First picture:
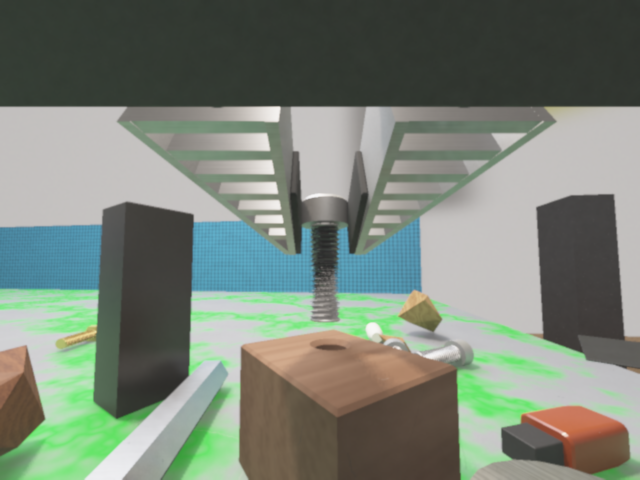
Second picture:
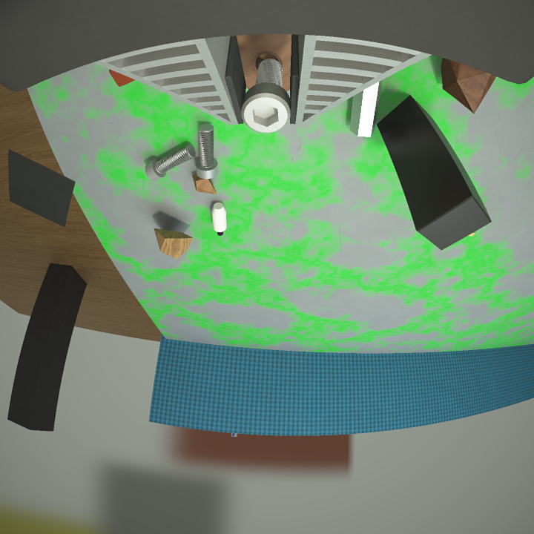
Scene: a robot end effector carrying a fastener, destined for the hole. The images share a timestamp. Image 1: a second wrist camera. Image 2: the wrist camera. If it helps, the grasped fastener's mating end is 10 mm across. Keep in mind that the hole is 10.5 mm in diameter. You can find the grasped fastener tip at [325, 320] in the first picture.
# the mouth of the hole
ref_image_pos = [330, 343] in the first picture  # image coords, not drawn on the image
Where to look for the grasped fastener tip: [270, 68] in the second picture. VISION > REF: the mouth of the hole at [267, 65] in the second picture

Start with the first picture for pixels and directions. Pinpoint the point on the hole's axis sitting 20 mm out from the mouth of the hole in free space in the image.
[330, 281]

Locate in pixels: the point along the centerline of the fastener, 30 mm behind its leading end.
[324, 228]

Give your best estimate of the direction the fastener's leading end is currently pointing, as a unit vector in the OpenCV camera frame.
[0.00, 0.99, -0.11]

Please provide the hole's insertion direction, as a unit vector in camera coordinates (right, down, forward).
[0.00, 1.00, -0.06]

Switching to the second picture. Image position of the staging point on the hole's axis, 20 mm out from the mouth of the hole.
[264, 81]

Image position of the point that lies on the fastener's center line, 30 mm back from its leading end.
[267, 101]

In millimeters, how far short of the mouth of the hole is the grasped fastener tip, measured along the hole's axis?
7.6 mm

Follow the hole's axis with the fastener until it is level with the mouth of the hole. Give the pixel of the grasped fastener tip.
[271, 62]

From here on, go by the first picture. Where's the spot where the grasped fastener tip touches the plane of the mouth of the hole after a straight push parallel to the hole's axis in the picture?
[325, 344]

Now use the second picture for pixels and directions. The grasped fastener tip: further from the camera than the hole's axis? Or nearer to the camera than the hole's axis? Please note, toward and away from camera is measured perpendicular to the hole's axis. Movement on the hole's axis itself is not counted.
nearer

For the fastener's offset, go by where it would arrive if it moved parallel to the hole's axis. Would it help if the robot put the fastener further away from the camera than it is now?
Yes

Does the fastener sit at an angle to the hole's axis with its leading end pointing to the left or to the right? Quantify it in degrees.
left, 0.4 degrees

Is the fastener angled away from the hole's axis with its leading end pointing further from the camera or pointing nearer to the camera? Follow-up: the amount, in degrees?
nearer, 2.9 degrees

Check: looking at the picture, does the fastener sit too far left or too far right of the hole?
Too far right

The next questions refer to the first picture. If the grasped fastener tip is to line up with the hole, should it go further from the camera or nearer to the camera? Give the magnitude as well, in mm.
further, 1.2 mm

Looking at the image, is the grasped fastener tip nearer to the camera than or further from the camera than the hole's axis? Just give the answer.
nearer
